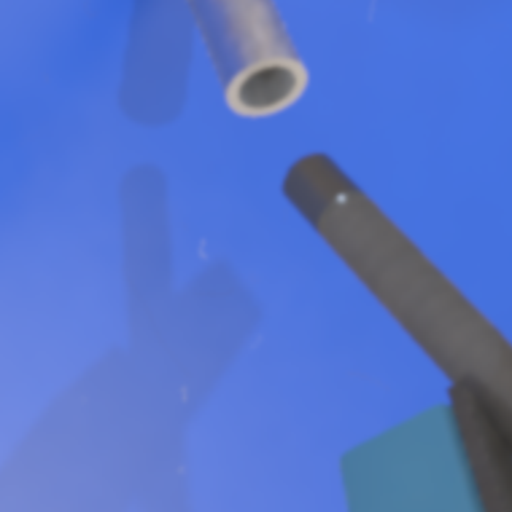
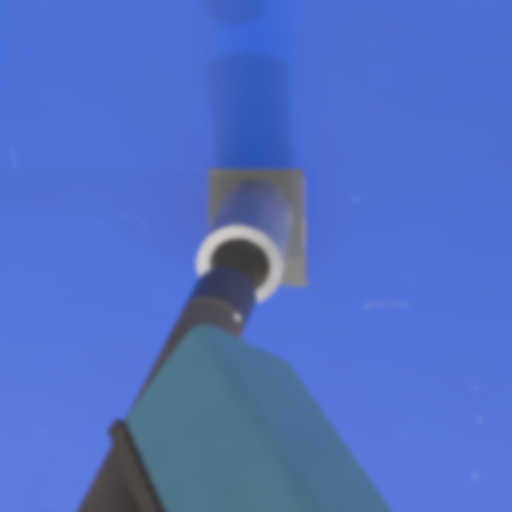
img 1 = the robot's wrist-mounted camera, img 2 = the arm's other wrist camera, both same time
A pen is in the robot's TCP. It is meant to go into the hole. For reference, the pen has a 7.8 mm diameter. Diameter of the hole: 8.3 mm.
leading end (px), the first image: x=303, y=172
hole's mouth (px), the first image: x=267, y=87
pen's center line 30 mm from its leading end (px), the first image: x=449, y=329
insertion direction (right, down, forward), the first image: [-0.27, -0.70, 0.66]
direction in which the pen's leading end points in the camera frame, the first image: [-0.49, -0.52, 0.70]
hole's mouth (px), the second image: x=239, y=266
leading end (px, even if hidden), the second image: x=227, y=289
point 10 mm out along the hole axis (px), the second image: x=233, y=284
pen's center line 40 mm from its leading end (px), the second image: x=141, y=468
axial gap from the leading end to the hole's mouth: 14.7 mm
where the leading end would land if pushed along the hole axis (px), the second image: x=235, y=262
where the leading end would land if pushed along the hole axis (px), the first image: x=268, y=90
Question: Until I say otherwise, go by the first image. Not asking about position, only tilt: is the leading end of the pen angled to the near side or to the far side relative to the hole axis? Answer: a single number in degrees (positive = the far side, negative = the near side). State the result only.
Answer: 4
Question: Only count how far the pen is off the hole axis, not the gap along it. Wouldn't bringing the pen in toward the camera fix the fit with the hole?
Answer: Yes
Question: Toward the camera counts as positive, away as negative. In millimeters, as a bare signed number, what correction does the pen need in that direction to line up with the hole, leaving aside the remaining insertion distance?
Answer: 0.6
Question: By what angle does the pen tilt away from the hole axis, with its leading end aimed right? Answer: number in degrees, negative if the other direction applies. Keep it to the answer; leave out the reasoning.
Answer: -16
